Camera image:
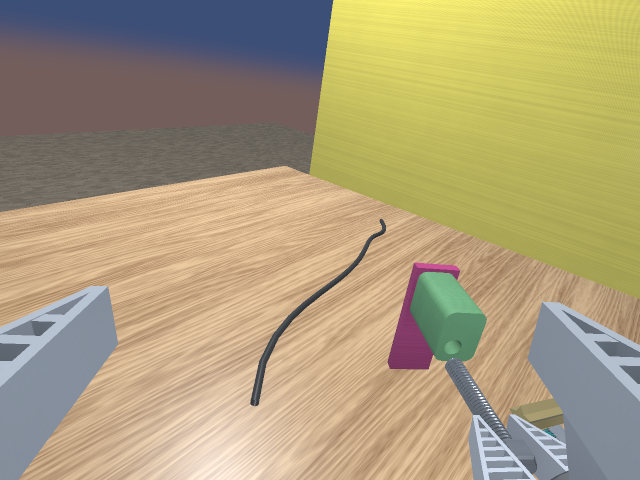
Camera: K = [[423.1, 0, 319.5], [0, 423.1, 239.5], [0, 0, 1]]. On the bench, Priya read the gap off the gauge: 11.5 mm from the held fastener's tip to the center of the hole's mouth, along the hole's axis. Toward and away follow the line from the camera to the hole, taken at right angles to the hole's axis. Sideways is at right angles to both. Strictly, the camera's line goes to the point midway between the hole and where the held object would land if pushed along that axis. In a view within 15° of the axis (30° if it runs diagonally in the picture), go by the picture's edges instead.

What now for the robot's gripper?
Shift the held fastener 6 mm right and 2 mm to the near side. Then slide it straight in.

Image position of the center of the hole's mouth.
(452,347)

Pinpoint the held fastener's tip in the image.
(453,364)

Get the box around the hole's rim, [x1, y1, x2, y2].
[444, 340, 461, 354]

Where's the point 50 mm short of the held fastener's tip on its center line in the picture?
(490,423)

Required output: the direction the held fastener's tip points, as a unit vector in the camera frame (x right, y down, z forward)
[-0.13, -0.40, 0.91]

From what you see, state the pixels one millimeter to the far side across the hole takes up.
1.1

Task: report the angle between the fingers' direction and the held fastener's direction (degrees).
11°

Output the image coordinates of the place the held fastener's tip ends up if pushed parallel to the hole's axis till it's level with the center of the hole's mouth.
(446,352)

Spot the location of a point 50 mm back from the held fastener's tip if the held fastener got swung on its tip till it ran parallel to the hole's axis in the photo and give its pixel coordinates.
(489,426)
